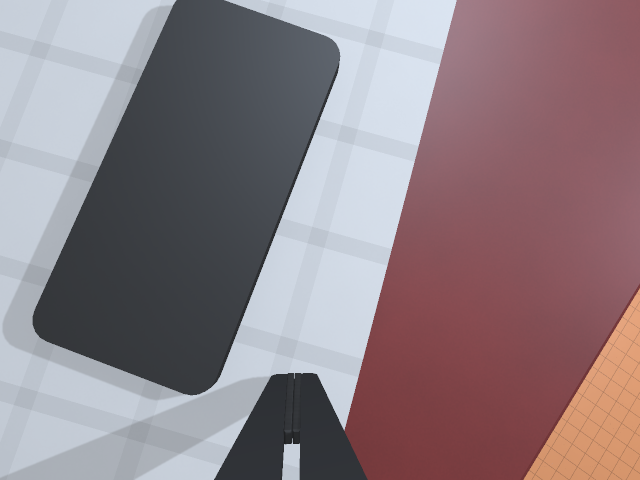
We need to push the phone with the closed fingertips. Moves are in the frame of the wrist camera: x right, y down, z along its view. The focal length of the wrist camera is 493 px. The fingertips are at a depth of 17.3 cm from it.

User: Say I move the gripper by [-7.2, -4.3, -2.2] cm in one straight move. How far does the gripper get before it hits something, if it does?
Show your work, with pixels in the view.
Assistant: Path of the gripper's tip: [294, 378] to [57, 258]
Height above the table: 0.4 cm to 3.1 cm
Nothing is in the way.
Answer: All the way

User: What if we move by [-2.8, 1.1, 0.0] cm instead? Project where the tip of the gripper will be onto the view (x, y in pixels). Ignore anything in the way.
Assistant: [213, 410]

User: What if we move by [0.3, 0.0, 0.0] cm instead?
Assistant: [304, 378]
